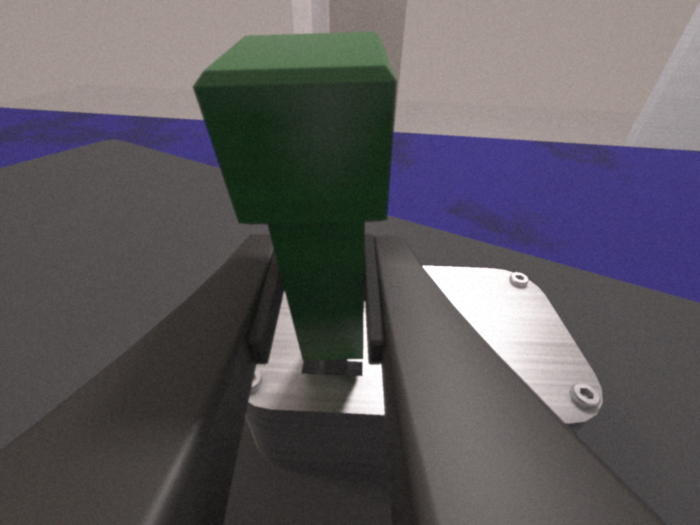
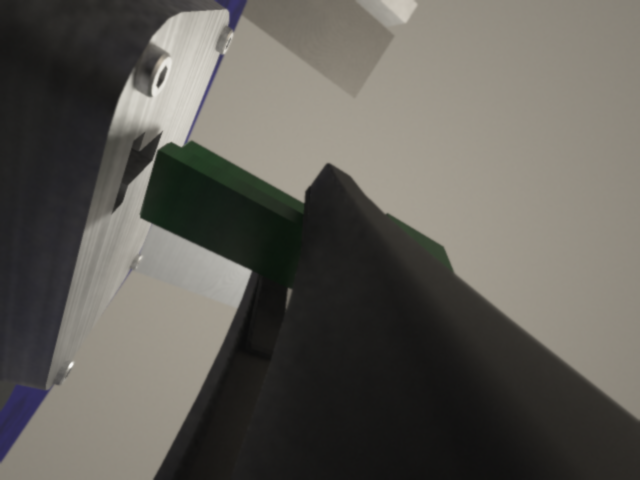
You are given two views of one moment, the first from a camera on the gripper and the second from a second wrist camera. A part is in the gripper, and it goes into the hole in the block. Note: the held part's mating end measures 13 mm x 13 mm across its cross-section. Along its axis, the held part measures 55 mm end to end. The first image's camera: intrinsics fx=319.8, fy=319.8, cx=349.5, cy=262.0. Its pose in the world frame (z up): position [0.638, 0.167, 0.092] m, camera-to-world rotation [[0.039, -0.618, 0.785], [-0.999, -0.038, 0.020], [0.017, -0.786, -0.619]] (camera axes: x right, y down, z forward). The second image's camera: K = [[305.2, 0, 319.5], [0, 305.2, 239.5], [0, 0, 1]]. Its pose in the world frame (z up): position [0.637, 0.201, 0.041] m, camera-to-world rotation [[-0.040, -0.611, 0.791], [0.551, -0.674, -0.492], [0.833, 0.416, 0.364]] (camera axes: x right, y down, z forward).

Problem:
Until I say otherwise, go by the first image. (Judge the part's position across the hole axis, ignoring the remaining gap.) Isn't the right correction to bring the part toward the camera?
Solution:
Yes

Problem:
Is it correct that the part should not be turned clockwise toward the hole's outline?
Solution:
No

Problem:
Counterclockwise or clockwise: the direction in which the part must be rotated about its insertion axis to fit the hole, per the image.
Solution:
clockwise

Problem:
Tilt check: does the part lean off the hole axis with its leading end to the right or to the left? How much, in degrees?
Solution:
right, 3°

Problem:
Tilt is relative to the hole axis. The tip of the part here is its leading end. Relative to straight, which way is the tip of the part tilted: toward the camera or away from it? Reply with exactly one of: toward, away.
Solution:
away
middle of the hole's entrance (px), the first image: (334, 349)
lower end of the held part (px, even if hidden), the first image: (334, 334)
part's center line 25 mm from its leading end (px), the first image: (325, 254)
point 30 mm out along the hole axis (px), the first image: (332, 241)
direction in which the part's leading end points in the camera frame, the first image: [0.03, 0.71, 0.70]
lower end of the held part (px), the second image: (167, 167)
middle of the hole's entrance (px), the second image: (141, 161)
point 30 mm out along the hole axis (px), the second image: (306, 241)
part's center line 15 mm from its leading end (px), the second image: (251, 211)
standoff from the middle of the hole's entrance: 3.4 mm
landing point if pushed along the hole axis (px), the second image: (145, 156)
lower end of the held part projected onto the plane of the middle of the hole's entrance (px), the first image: (334, 343)

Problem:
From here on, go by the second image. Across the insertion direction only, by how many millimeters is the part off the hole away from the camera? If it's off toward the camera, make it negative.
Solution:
+1.2 mm

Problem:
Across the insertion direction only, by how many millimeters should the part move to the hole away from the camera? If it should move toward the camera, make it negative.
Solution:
-1.2 mm
